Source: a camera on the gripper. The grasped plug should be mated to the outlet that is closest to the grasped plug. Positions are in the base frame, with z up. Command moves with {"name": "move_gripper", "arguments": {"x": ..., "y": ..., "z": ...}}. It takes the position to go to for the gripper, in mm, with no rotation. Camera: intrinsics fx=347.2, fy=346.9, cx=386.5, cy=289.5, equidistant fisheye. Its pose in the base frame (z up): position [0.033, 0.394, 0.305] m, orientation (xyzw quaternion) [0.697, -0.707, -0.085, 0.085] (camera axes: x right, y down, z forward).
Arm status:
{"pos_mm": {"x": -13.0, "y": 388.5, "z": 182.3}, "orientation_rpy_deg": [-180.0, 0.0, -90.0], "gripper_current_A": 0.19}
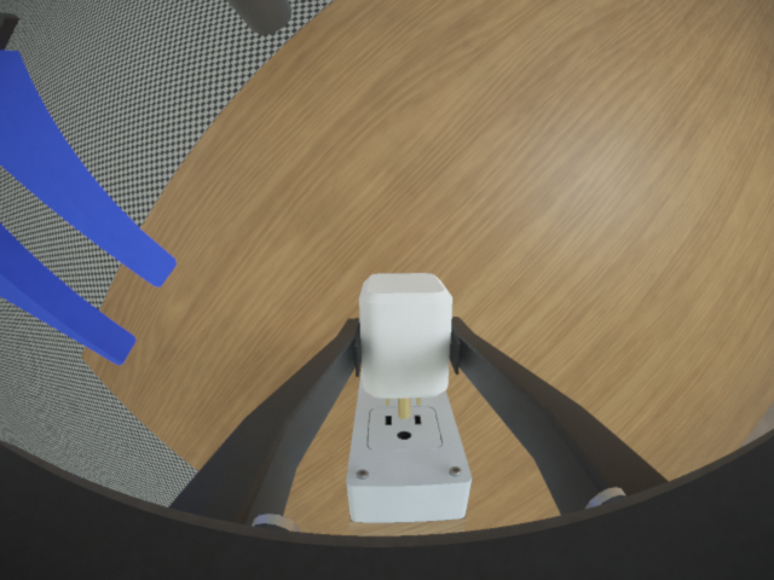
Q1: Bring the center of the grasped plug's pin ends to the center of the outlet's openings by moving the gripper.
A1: {"name": "move_gripper", "arguments": {"x": -22.7, "y": 388.4, "z": 181.8}}
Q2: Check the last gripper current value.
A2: 0.19 A
